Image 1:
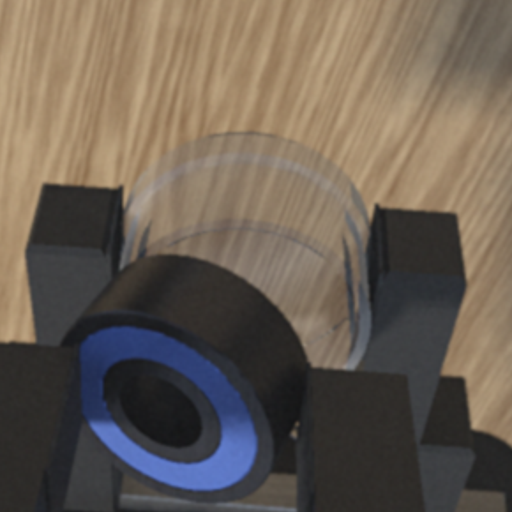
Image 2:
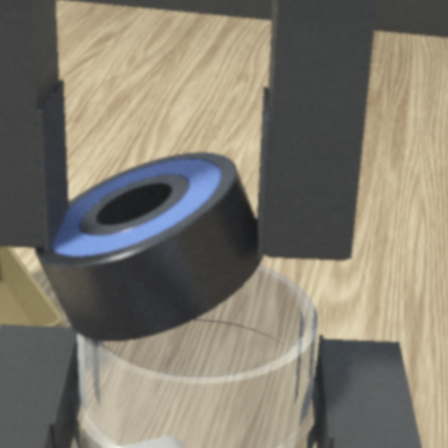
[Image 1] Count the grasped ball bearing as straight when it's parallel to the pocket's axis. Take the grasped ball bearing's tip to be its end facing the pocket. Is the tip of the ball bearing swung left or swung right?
It's swung right.

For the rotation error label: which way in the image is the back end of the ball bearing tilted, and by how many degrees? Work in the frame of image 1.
Left, 22°

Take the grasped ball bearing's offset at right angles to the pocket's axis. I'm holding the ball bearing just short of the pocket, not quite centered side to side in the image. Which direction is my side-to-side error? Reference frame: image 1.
Leftward.

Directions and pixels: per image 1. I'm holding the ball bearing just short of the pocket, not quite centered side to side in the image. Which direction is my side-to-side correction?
Rightward.

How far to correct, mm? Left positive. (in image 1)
-5.7 mm
